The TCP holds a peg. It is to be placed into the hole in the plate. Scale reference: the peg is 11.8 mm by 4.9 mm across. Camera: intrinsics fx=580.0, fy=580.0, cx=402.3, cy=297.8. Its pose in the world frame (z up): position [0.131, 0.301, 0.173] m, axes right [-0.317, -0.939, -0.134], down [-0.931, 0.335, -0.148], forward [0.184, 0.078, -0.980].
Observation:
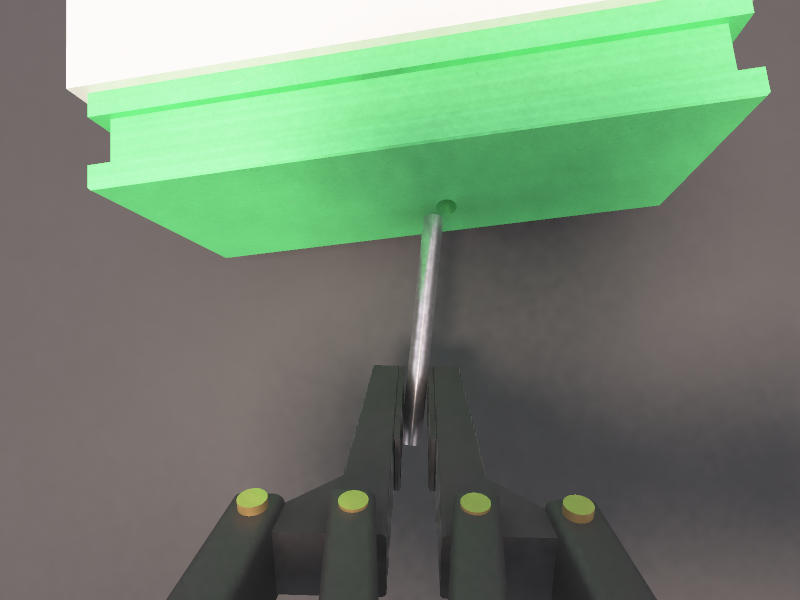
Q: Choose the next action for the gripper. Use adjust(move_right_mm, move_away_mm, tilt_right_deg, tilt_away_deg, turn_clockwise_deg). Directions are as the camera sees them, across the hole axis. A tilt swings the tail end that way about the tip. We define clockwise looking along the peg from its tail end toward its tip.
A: adjust(3.5, -0.5, 11, 0, -6)
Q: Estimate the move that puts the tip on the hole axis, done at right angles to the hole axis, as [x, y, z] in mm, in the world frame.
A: [-0.8, -3.5, 0.3]
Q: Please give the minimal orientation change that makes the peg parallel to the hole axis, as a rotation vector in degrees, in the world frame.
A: [0, 0, 11]
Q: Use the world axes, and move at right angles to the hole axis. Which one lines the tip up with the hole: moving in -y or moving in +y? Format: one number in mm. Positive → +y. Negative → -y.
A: -3.5
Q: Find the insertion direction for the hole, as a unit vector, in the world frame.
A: [0.97, -0.23, 0.00]
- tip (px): (433, 220)
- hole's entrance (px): (446, 207)
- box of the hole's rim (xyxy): [435, 199, 456, 214]
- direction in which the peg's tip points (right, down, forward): [0.10, -0.99, 0.14]
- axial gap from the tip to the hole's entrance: 2.9 mm
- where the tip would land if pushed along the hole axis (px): (432, 209)
